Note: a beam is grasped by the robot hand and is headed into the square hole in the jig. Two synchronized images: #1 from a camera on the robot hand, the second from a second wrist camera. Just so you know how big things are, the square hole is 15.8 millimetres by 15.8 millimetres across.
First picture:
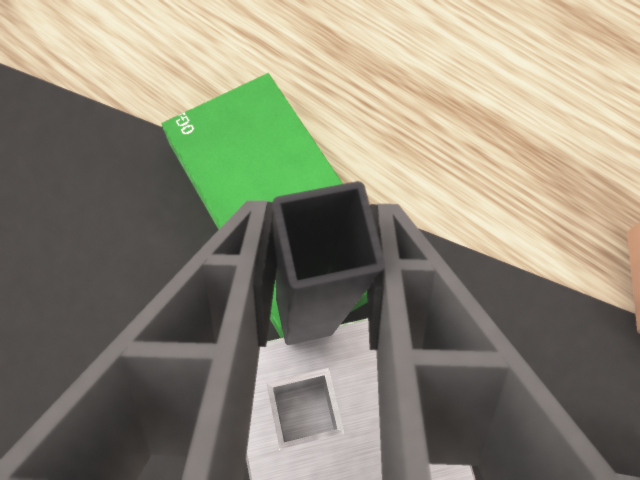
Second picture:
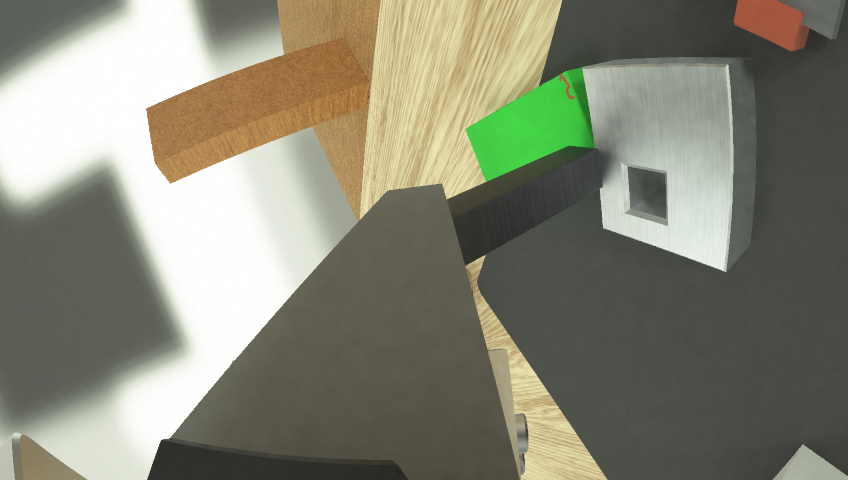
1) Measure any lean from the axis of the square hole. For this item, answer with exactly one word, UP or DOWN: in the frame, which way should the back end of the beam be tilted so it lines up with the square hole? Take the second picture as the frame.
UP
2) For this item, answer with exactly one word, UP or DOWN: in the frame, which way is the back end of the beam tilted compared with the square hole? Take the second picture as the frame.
DOWN
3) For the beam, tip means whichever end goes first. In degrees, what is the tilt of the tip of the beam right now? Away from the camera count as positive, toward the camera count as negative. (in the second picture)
+6°
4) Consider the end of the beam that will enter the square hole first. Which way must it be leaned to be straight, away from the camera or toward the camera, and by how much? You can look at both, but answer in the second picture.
Toward the camera, 6°
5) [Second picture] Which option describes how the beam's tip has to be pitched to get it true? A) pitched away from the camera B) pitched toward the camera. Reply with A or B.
B
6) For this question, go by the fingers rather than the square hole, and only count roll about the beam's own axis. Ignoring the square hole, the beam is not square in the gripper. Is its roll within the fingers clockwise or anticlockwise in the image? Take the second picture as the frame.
Anticlockwise
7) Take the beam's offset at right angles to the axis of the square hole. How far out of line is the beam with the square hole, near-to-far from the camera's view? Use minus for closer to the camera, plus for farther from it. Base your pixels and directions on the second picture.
+20 mm
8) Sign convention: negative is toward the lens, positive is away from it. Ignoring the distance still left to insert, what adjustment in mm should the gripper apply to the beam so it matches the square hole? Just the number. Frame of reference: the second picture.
-20
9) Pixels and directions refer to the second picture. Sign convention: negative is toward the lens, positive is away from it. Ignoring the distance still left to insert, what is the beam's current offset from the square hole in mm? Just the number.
20
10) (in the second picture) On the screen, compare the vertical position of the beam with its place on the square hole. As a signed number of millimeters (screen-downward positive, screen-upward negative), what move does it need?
+18 mm
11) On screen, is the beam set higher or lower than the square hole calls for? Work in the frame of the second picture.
higher
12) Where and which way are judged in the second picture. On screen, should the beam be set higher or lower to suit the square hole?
lower
